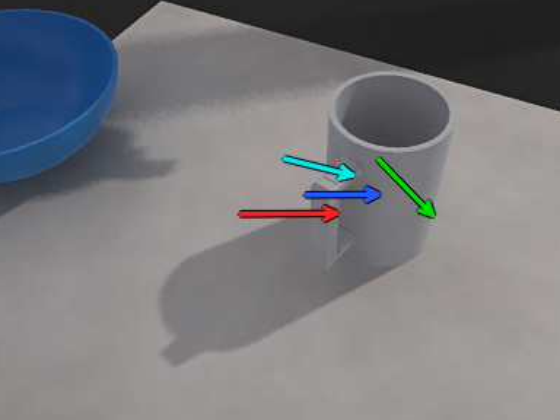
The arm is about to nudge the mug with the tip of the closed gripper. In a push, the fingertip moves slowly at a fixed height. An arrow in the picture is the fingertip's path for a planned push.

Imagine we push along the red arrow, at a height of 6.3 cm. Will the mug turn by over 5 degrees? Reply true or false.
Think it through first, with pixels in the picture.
The push goes from [240, 214] to [336, 213].
In the picture, it goes mostly right.
The center of mass is at [376, 185]. Projected to the push's height, it's at [379, 159].
The push's line passes below the center of mass.
Pushing right, below the center of mass, turns it counterclockwise.
Answer: true
